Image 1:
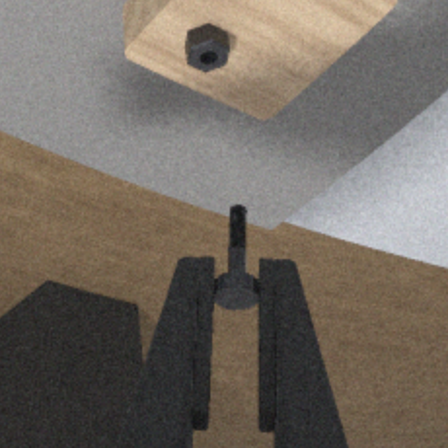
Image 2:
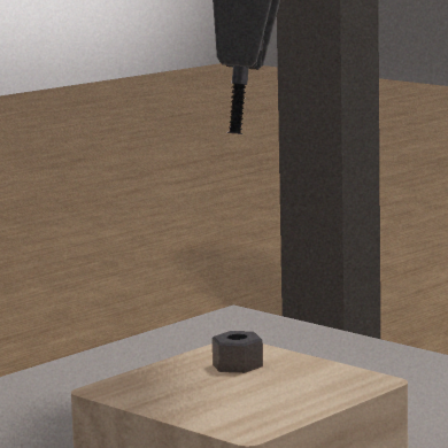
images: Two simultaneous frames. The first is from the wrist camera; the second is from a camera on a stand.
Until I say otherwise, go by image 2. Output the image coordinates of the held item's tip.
(234, 133)

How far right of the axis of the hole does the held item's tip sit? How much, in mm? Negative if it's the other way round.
+0.5

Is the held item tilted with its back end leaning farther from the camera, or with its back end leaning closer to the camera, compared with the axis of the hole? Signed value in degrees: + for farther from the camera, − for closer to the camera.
+9

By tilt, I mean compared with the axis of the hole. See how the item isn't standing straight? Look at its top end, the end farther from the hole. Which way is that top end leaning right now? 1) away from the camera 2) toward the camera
1

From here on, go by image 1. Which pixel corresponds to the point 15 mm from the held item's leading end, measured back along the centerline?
(236, 280)

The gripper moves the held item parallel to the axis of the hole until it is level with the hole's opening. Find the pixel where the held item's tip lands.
(209, 56)

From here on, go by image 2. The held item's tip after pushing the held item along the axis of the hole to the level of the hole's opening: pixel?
(239, 337)

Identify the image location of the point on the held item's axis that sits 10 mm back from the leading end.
(239, 79)

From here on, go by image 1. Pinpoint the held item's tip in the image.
(238, 209)

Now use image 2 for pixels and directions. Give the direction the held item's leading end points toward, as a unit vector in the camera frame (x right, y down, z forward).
[-0.09, 1.00, 0.00]

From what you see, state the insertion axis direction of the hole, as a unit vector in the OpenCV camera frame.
[0.00, 0.98, 0.18]

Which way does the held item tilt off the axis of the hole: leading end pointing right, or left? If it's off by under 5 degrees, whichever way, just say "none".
Left

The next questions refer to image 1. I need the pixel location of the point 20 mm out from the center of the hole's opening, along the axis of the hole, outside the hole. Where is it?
(222, 130)

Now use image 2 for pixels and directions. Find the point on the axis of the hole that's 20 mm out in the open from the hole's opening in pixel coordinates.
(234, 232)

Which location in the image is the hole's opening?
(237, 336)

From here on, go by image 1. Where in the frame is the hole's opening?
(208, 57)

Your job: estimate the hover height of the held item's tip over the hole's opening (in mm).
38.6 mm

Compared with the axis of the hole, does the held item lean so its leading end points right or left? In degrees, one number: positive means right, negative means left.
+9

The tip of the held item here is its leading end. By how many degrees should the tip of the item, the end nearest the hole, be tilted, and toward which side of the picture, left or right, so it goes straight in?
9° to the left

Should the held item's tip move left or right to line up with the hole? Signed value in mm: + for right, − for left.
-0.1
